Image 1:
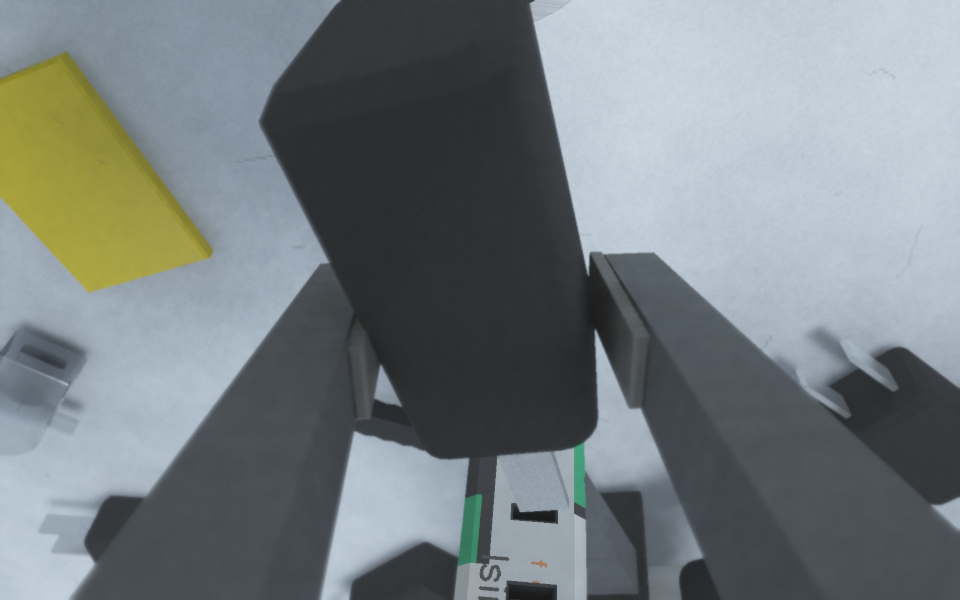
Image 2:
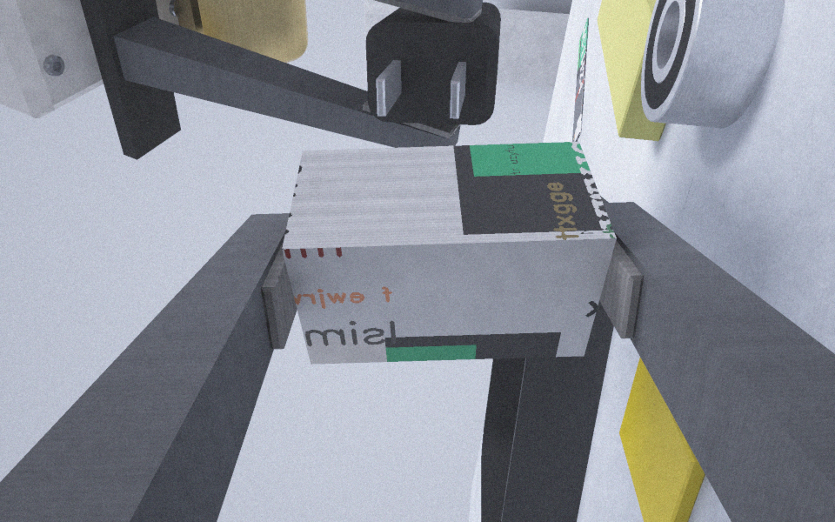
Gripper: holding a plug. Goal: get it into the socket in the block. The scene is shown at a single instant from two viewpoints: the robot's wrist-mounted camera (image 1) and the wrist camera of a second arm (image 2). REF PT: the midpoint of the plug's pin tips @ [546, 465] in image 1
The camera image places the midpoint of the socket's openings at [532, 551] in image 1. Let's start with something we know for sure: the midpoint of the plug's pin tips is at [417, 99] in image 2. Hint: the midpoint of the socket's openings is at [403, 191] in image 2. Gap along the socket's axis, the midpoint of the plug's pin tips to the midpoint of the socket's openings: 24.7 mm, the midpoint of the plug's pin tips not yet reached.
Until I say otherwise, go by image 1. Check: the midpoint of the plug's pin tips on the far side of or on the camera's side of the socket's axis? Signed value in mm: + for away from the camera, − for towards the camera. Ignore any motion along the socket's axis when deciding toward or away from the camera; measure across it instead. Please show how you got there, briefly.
Image 1: leading end at [546, 465], socket at [532, 551]
Image 2: leading end at [417, 99], socket at [403, 191]
Let g be the gap along the axis, d the offset away from image 1's camera, and s the offset to the right in image 1
s ≈ 0.2 mm
In image 1 it looks 11.0 mm out along the axis: 0.35 g + 0.94 d = 11.0
In image 2 it looks 15.5 mm out along the axis: 0.61 g + 0.11 d + 0.78 s = 15.5
Solving: g = 24.7 mm, d = 2.5 mm
Final answer: 2.5

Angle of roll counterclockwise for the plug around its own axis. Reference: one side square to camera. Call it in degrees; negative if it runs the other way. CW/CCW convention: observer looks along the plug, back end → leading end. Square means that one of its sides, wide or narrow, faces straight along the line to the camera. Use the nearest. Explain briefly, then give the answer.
Across its leading end, its midline runs from [523, 467] to [569, 463]
Square to the camera, that would run from [524, 472] to [568, 458]
So it's rolled about 17° clockwise
Final answer: -17

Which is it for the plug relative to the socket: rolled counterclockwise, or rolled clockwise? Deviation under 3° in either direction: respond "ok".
ok

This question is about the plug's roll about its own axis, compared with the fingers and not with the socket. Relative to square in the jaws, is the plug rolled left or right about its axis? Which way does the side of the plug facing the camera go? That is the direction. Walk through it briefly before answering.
Across its leading end, its midline runs from [523, 467] to [569, 463]
Square in the fingers, that would run from [523, 470] to [569, 460]
So it's rolled about 8° left
Final answer: Left

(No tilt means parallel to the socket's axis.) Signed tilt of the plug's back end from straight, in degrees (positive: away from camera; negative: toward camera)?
+7°

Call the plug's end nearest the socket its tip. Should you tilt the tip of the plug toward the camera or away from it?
away

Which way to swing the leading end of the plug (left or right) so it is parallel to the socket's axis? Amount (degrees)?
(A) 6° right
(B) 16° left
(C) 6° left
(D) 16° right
B

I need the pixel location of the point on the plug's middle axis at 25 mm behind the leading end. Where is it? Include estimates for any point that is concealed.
[501, 332]

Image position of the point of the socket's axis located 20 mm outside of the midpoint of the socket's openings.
[540, 497]

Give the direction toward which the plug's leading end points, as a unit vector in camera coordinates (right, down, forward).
[0.26, 0.75, 0.61]

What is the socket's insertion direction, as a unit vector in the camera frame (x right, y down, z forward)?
[0.01, 0.65, 0.76]

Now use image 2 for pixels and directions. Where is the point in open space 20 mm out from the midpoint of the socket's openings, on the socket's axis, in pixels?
[402, 117]

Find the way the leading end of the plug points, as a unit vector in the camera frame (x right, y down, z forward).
[-0.14, 0.47, -0.87]

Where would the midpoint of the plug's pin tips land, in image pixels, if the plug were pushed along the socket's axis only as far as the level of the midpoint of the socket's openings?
[420, 188]

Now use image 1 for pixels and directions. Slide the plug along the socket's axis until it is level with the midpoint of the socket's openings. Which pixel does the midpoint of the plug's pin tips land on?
[536, 536]

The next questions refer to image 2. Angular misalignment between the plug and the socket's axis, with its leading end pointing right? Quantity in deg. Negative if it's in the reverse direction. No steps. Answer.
-9

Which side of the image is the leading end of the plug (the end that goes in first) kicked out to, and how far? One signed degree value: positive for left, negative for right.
9°
